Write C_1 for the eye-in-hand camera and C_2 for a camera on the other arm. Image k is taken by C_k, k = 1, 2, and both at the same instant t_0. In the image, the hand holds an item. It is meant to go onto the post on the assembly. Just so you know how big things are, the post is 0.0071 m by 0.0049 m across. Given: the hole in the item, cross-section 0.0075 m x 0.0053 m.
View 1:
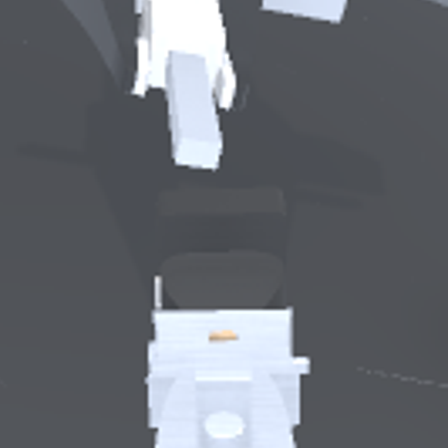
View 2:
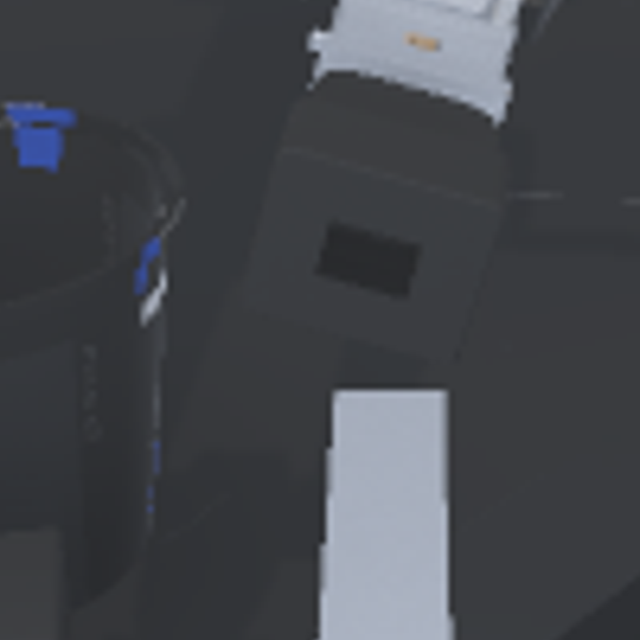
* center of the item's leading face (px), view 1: (221, 235)
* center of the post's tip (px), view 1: (198, 154)
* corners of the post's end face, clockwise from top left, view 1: (180, 138), (222, 144), (216, 169), (174, 163)
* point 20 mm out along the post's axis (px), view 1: (209, 219)
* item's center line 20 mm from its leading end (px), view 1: (222, 310)
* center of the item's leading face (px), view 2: (368, 260)
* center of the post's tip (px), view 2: (388, 421)
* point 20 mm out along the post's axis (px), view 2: (391, 271)
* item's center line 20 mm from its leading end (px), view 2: (398, 134)
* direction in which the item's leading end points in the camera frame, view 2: [-0.11, 0.49, -0.87]
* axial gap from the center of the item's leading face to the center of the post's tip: 23.0 mm
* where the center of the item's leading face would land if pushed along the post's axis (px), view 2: (361, 429)
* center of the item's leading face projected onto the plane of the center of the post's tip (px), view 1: (208, 159)
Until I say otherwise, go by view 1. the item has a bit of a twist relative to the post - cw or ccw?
ccw
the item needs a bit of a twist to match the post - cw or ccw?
cw
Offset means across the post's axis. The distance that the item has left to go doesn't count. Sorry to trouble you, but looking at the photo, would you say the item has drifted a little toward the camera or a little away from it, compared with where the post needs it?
away
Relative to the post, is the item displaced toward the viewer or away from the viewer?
Away from the viewer
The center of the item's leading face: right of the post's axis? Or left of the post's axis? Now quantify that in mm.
1.4 mm right
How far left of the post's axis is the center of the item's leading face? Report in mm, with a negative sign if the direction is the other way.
-1.4
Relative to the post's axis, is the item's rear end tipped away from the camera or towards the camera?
towards
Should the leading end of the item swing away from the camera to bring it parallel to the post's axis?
no
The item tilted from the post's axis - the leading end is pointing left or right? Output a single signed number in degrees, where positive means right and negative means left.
+4
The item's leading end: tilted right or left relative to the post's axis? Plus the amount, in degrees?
4 degrees right
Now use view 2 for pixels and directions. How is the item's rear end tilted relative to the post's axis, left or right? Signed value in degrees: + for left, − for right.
-6
